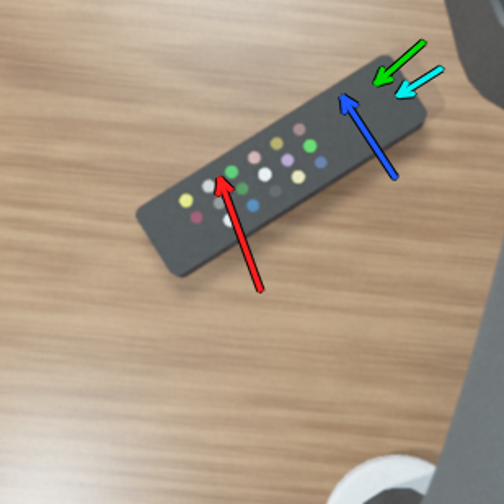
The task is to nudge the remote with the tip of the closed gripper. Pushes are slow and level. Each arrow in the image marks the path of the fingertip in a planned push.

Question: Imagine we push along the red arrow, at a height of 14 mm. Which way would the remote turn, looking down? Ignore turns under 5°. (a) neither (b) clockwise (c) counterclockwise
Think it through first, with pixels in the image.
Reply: The push goes from [260, 289] to [220, 179].
In the image, it goes mostly up.
The center of mass is at [282, 167].
The push's line passes left of the center of mass.
Pushing up, left of the center of mass, turns it clockwise.
Answer: b
